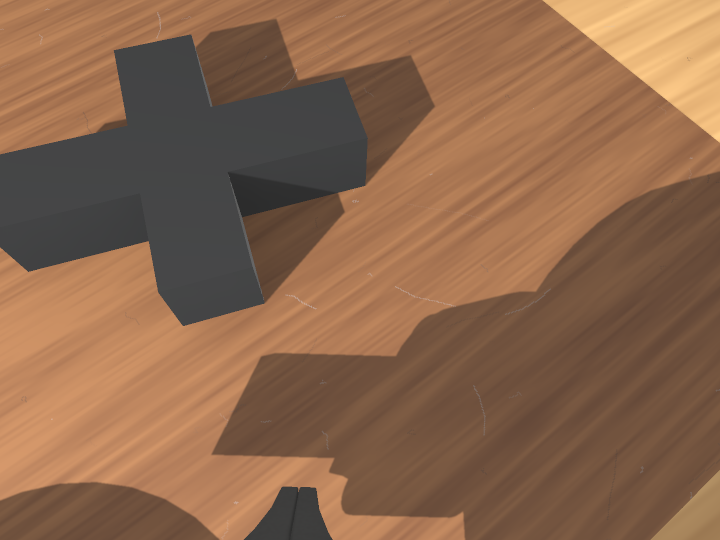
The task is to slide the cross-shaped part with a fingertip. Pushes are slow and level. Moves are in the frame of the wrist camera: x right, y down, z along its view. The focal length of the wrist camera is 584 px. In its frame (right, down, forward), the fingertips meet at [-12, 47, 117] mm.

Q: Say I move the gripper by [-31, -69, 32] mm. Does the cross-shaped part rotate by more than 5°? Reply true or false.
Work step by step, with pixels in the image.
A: The push goes from [299, 502] to [189, 184].
In the image, it goes mostly up.
The center of mass is at [187, 173].
The push's line passes through the center of mass.
Pushing up, through the center of mass, slides it with almost no turn.
Answer: false
